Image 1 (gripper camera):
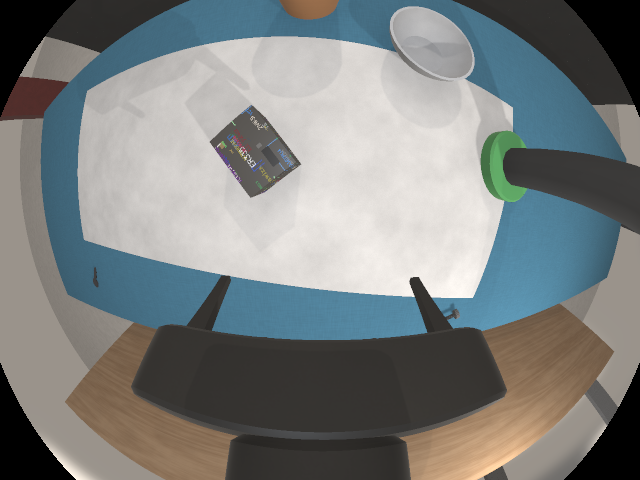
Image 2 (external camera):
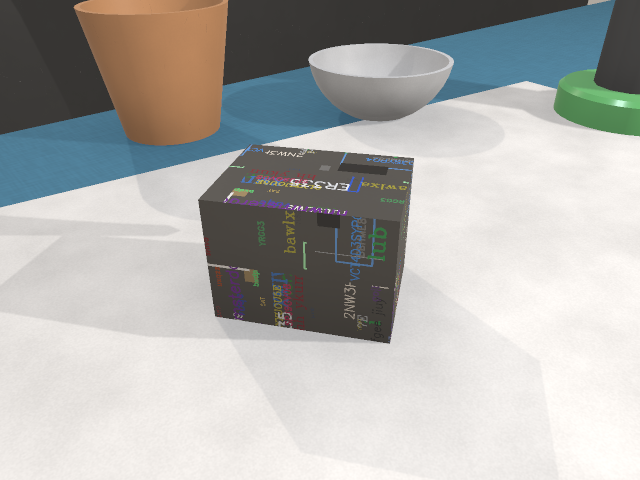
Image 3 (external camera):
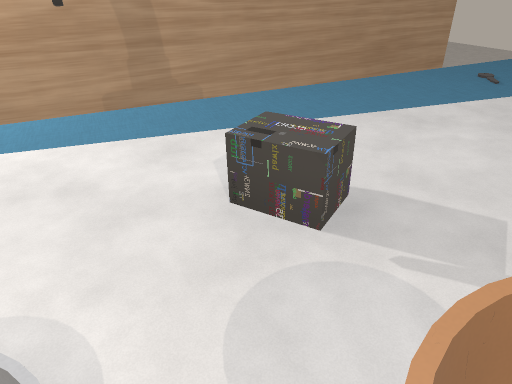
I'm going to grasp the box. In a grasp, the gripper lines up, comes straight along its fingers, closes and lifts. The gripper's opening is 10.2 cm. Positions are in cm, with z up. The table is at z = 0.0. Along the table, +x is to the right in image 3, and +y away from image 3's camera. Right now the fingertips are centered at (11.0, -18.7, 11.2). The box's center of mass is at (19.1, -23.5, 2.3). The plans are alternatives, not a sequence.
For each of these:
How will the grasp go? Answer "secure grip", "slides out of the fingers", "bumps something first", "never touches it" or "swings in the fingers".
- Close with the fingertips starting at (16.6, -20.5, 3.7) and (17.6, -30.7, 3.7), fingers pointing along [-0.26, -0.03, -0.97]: slides out of the fingers
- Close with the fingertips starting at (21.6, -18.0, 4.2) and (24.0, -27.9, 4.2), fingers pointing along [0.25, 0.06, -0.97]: slides out of the fingers
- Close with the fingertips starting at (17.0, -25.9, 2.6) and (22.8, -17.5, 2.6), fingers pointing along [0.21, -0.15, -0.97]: secure grip
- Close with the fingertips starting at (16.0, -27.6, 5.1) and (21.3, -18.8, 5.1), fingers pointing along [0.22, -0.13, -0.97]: never touches it
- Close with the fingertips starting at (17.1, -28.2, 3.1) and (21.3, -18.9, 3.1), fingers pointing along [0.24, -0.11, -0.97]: secure grip
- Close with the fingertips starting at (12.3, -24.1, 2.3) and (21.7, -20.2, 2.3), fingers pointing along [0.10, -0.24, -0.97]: slides out of the fingers
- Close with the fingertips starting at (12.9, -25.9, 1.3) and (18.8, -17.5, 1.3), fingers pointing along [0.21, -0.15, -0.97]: never touches it
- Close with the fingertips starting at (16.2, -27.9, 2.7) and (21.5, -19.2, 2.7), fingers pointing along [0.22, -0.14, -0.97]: secure grip
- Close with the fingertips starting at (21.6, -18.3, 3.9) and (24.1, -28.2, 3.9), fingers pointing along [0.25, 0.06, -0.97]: slides out of the fingers
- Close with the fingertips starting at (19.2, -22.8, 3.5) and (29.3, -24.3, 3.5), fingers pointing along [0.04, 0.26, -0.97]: bumps something first
